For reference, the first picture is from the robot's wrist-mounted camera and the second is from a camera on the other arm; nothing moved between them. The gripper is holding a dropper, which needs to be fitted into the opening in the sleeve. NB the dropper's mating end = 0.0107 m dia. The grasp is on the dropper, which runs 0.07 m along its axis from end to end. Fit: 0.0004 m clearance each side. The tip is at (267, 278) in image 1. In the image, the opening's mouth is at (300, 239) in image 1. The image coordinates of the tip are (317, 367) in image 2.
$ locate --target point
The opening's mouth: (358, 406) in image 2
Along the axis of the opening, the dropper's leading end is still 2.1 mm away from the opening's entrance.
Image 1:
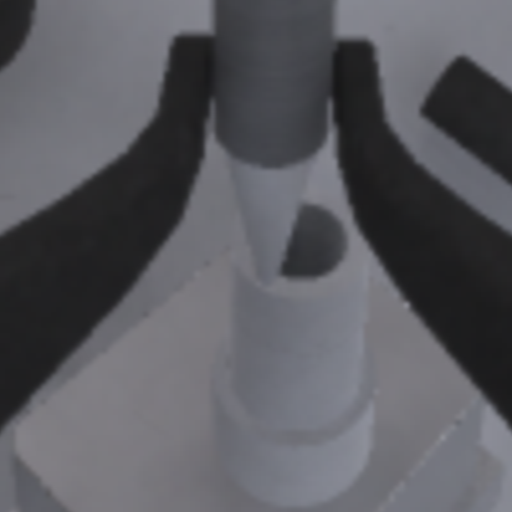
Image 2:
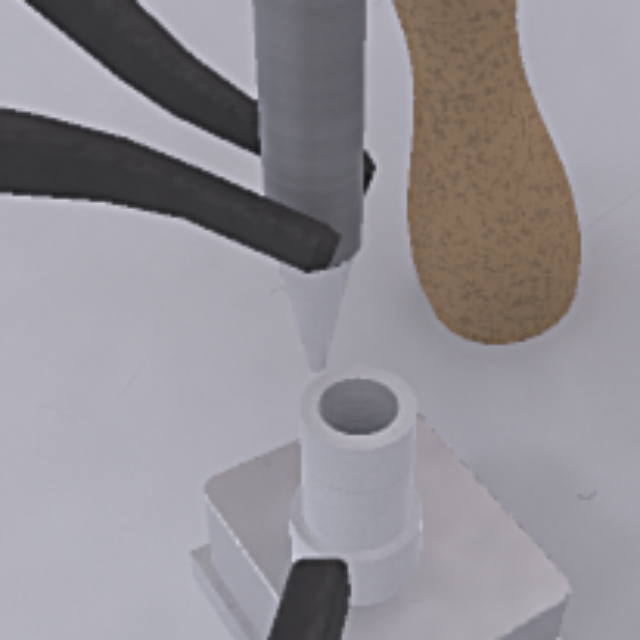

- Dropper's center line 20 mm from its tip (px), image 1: (270, 147)
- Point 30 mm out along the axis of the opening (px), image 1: (308, 43)
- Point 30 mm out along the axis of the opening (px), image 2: (361, 239)
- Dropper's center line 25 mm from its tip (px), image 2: (314, 228)
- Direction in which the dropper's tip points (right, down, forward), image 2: [-0.12, 0.69, 0.71]
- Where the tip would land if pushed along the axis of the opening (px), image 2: (317, 377)
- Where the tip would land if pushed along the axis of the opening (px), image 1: (267, 290)

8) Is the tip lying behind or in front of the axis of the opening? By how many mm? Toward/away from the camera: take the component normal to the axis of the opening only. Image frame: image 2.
5.8 mm behind

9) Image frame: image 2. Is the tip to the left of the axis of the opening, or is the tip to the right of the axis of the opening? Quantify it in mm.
6.0 mm left

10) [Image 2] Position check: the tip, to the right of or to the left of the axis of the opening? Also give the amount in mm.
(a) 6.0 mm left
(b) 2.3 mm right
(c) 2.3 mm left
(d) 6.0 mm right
a
